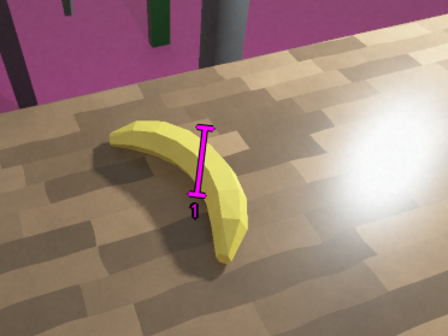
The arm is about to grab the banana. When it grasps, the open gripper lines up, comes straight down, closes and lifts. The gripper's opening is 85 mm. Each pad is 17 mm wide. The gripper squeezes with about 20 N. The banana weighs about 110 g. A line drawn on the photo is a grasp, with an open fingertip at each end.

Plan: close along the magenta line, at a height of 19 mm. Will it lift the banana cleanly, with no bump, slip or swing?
No.
